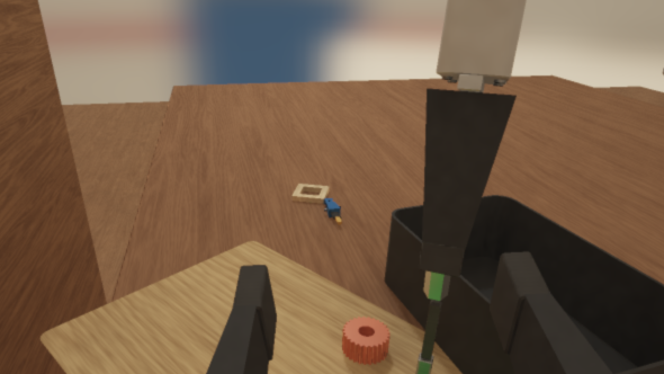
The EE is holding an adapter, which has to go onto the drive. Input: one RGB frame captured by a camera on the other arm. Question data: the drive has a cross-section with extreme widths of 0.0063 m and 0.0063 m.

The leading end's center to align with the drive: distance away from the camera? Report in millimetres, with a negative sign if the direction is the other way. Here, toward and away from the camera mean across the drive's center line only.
-0.1
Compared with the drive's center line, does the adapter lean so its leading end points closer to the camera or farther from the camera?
Farther
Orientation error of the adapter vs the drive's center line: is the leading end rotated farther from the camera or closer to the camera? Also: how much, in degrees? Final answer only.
16 degrees farther
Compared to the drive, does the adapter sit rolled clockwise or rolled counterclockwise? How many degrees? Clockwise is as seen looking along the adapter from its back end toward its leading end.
0 degrees
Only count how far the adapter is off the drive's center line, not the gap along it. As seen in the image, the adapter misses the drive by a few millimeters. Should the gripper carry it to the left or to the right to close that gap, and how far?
To the right, 1.2 mm
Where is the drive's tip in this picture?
x=436, y=301
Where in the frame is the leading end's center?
x=435, y=293
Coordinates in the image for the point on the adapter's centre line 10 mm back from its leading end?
x=437, y=280
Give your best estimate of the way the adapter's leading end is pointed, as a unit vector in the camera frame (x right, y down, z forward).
[0.07, 0.80, 0.60]
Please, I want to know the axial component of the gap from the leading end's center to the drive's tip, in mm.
4.9
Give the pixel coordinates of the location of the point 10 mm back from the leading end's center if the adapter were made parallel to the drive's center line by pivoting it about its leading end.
x=438, y=277
